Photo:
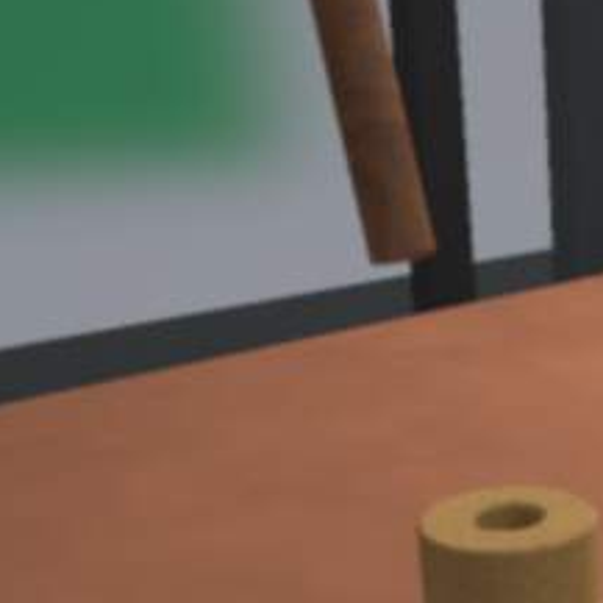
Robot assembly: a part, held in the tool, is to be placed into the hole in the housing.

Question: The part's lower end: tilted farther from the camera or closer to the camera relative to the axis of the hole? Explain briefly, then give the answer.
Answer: If it were straight, the part would be seen about 82° from end-on
It's seen about 98° from end-on
Its rear end leans 98 - 82 = 16° farther from the camera, so its lower end points closer to the camera
So: closer
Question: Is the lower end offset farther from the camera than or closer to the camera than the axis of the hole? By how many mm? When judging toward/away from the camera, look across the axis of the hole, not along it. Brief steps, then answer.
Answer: Lower end at [403, 257], hole at [507, 516]
Gap along the axis ≈ 31.0 mm
Pushed straight in, it lands at [426, 532]
Its miss has a component of 9.8 px closer to the camera
Scale that way ≈ 3.24 px/mm
Offset = 9.8 / 3.24 = 3.0 mm
So: closer, 3.0 mm
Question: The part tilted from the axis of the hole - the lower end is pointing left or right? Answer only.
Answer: right
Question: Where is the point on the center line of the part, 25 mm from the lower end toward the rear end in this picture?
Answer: [348, 20]
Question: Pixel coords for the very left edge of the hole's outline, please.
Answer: [472, 519]
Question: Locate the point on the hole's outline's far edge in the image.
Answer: [505, 503]
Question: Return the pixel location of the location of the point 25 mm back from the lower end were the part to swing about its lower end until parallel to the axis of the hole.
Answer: [381, 2]
